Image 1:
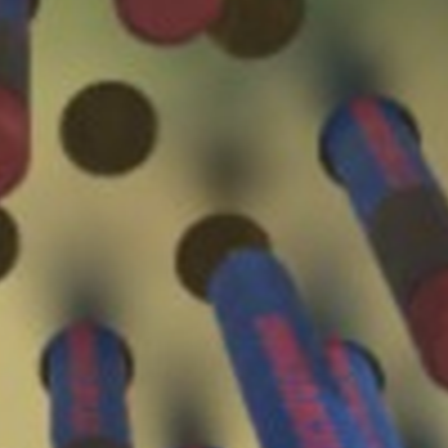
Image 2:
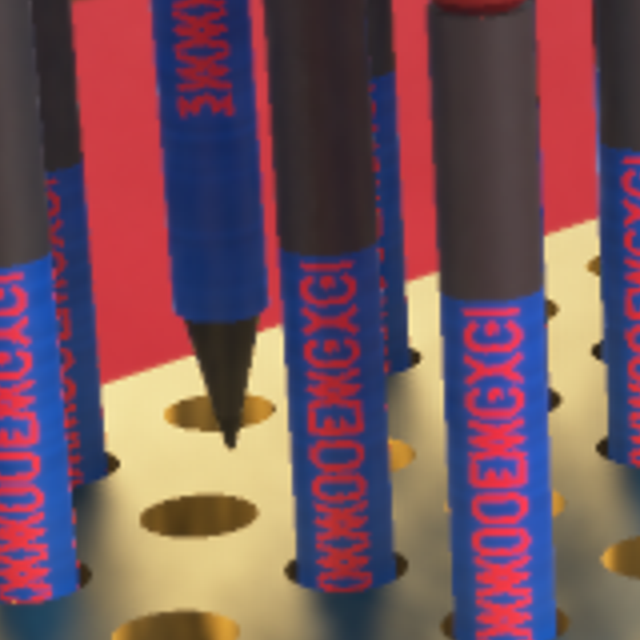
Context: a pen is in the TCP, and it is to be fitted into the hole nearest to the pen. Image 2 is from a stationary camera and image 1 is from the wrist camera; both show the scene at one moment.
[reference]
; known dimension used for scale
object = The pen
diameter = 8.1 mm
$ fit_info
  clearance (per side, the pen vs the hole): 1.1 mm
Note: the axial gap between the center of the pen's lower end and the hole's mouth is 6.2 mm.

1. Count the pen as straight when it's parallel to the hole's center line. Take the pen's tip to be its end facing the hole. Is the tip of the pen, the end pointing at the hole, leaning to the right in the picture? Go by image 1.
No
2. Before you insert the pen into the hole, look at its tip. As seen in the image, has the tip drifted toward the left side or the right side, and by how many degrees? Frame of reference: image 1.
The left side, 2 degrees
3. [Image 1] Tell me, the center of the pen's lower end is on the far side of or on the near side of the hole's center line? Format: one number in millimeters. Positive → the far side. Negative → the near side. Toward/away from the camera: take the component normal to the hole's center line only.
-2.9
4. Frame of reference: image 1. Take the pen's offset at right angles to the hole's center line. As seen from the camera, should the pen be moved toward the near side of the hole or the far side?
far
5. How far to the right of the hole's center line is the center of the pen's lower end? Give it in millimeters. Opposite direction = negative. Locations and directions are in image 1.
1.3
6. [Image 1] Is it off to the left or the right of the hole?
right
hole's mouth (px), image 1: (224, 259)
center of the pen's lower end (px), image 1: (234, 249)
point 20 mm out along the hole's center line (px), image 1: (240, 324)
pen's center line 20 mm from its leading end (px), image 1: (260, 316)
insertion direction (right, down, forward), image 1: [0.10, -0.39, 0.92]
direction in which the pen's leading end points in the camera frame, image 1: [0.06, -0.39, 0.92]
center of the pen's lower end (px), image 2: (231, 447)
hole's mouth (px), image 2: (199, 515)
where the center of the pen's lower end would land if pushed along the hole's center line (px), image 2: (235, 515)
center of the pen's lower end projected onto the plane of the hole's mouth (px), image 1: (229, 230)
